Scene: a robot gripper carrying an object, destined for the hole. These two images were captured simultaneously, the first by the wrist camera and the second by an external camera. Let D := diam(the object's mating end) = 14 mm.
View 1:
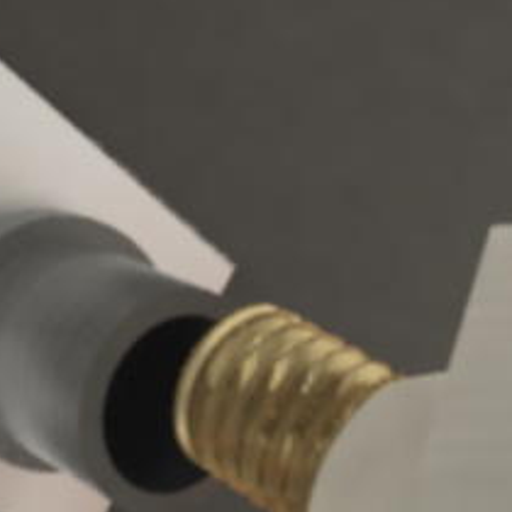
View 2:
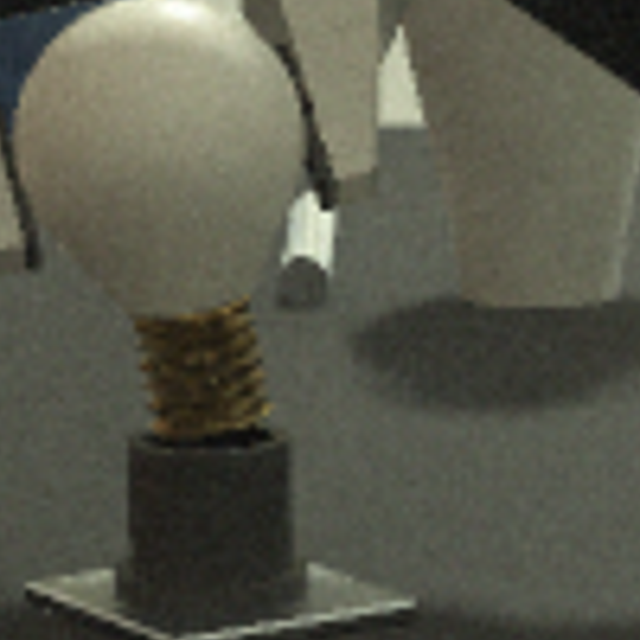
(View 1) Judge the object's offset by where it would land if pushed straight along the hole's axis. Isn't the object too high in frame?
Yes

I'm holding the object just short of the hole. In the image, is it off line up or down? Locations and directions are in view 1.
up

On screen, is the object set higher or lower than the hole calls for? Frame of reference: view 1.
higher

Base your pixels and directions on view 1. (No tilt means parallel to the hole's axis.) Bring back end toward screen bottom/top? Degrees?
Toward screen top, 5°

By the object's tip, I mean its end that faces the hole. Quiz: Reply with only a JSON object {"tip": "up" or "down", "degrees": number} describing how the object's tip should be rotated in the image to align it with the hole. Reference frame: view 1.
{"tip": "down", "degrees": 5}

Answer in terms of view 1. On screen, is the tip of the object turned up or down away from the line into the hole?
up

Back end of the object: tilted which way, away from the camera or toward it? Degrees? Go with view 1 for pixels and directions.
Away from the camera, 8°

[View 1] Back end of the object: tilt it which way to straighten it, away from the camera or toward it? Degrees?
Toward the camera, 8°

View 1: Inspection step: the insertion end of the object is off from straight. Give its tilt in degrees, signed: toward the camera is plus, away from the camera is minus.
8°

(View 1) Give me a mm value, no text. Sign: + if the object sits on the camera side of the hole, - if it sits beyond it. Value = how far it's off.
-2
